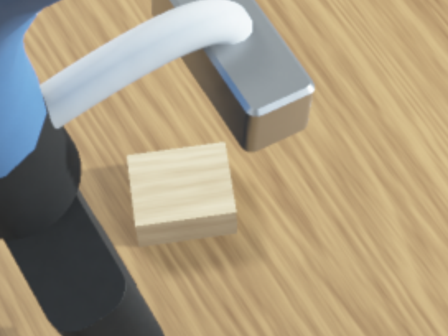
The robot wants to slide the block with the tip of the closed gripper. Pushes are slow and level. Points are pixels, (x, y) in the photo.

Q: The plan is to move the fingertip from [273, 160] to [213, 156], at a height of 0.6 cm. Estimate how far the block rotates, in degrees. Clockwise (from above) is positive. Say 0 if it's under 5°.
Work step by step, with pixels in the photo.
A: In the photo, it goes mostly left.
The center of mass is at [182, 194].
The push's line passes above the center of mass.
Pushing left, above the center of mass, turns it counterclockwise.
Answer: -26
